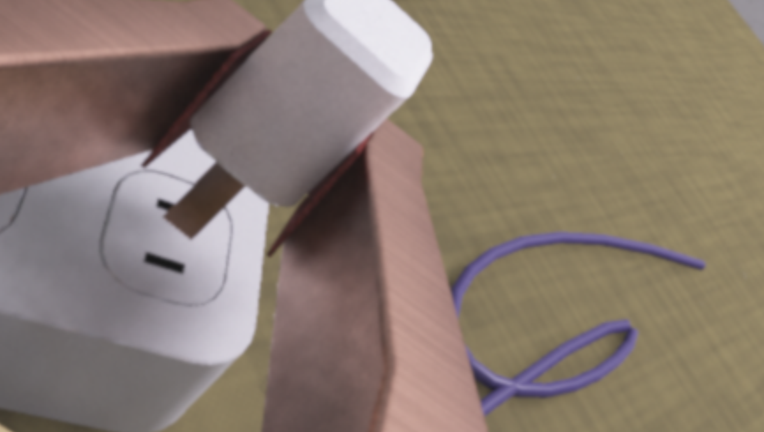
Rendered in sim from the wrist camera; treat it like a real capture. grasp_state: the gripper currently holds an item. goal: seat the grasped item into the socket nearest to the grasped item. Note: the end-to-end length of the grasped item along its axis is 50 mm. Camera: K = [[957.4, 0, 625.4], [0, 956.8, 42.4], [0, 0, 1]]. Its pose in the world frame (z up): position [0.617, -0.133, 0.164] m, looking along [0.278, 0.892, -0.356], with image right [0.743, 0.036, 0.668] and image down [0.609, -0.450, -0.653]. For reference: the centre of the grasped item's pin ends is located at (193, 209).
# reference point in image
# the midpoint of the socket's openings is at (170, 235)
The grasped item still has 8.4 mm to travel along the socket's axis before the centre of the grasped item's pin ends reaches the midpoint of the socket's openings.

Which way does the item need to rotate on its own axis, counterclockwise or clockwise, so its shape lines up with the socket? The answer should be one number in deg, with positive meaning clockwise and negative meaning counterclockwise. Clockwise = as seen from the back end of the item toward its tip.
-23

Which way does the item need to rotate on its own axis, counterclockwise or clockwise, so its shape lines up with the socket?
counterclockwise

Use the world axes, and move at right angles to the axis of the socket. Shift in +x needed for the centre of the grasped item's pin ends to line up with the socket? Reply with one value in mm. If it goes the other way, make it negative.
0

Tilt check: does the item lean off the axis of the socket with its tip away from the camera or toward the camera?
toward

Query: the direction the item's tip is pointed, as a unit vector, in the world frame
[-0.07, -0.11, -0.99]

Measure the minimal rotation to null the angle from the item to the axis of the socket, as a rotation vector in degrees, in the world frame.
[6, -4, 0]

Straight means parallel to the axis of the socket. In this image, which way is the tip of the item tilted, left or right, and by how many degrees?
Left, 4 degrees

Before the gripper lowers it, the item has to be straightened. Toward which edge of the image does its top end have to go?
Left

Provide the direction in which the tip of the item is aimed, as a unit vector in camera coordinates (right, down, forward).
[-0.72, 0.65, 0.23]

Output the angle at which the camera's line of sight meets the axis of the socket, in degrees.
44°

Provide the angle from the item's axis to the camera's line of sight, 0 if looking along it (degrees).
53°

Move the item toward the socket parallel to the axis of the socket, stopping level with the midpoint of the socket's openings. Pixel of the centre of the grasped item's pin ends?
(170, 237)

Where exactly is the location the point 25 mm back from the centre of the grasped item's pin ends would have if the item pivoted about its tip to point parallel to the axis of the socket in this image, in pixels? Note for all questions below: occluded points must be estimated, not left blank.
(268, 122)
